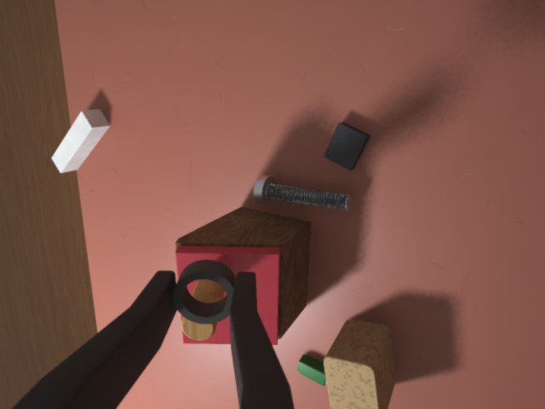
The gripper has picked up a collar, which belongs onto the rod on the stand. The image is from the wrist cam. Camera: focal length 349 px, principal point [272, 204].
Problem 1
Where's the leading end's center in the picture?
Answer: [208, 285]
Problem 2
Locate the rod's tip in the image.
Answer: [198, 327]
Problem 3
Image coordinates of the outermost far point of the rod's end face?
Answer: [194, 339]
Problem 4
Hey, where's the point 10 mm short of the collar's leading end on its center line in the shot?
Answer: [205, 297]
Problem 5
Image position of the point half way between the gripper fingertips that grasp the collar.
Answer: [206, 291]
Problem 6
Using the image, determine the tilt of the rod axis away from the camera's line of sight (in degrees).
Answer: 40 degrees
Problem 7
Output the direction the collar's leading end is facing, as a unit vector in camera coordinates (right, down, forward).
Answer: [-0.03, -0.35, 0.94]
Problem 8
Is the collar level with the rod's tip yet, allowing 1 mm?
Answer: no
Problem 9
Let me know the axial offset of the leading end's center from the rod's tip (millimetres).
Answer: 10 mm
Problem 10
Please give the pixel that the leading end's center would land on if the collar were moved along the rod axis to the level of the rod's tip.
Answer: [212, 273]
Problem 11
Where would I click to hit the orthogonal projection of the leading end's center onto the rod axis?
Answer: [193, 341]
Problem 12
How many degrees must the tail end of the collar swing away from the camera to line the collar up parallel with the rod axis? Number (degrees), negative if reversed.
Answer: -1
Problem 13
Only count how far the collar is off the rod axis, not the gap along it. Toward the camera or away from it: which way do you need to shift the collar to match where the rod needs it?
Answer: Away
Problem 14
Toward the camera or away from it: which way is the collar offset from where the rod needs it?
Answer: Toward
